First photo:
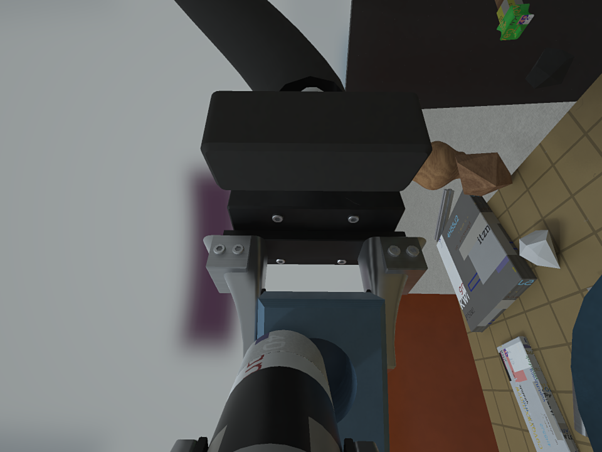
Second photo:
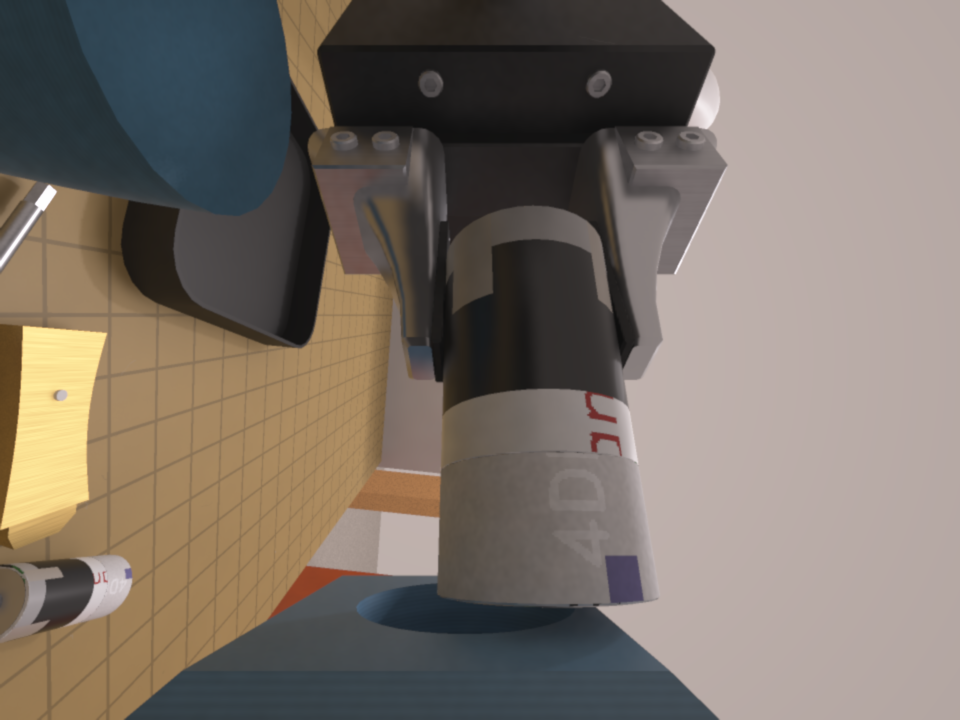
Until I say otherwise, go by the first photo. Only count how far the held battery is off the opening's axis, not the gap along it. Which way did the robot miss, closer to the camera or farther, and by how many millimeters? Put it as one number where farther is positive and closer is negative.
-4.4 mm
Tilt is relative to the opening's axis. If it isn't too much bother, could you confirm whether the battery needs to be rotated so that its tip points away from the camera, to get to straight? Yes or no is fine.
Yes
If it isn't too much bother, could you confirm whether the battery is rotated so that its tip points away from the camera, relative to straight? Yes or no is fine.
No
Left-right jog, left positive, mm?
-9.4 mm
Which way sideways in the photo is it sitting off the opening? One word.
left
